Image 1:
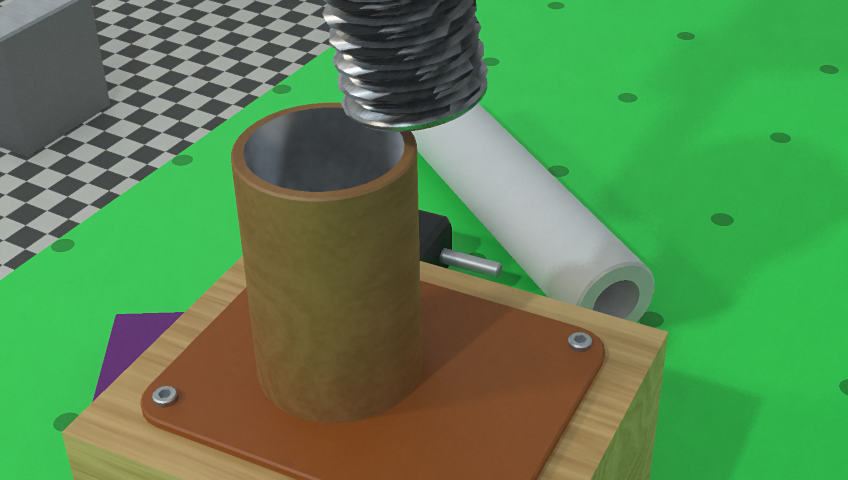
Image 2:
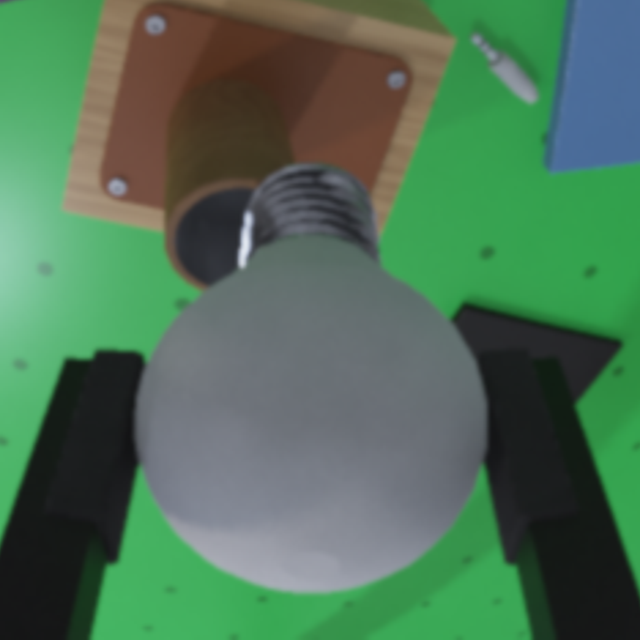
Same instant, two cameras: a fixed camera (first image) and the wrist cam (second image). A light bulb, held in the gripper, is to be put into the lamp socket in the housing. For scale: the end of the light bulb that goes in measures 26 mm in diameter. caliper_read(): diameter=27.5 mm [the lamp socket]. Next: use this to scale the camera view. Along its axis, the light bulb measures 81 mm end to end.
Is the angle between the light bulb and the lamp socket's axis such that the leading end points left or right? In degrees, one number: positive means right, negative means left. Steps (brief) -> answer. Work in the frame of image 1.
Leading end at (416, 97)
10 mm back along its center line: (406, 45)
If it were straight, that would be at (415, 45)
The difference has a component of 8.6 px left
At about 5.94 px/mm, that's 8.6 / 5.94 = 1.4 mm
Its rear end leans asin(1.4 / 10) = 8° that way, so its leading end points right
=> 8

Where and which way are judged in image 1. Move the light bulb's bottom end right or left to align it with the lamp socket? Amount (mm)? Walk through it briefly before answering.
Leading end at (416, 97), lamp socket at (324, 147)
Gap along the axis ≈ 5.5 mm
Pushed straight in, it lands at (417, 125)
Its miss has a component of 94.1 px right
Scale that way ≈ 5.78 px/mm
Offset = 94.1 / 5.78 = 16.3 mm
=> Left, 16.3 mm

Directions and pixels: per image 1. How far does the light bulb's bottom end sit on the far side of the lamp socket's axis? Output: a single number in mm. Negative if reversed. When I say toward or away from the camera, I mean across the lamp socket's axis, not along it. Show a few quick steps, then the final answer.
Image 1: leading end at (416, 97), lamp socket at (324, 147)
Image 2: leading end at (311, 213), lamp socket at (239, 242)
Let g be the gap along the axis, d the offset away from image 1's camera, and s the offset to the right in image 1
s ≈ 16.3 mm
In image 1 it looks 7.5 mm out along the axis: 0.85 g + 0.52 d - 0.02 s = 7.5
In image 2 it looks -3.9 mm out along the axis: 0.59 g - 0.8 d - 0.14 s = -3.9
Solving: g = 5.5 mm, d = 6.1 mm
=> 6.1

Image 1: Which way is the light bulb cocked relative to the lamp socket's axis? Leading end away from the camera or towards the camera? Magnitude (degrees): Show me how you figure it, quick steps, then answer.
If it were straight, the light bulb would be seen about 61° from end-on
It's seen about 63° from end-on
Its rear end leans 63 - 61 = 2° away from the camera, so its leading end points towards the camera
=> Towards, 2°
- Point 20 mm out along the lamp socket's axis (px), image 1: (316, 41)
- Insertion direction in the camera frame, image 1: [0.02, 0.81, 0.58]
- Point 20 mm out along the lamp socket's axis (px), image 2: (247, 302)
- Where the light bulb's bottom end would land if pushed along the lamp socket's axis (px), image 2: (307, 199)

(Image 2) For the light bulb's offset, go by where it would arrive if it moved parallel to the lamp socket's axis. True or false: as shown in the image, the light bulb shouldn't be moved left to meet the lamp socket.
False

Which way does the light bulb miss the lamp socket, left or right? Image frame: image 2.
right
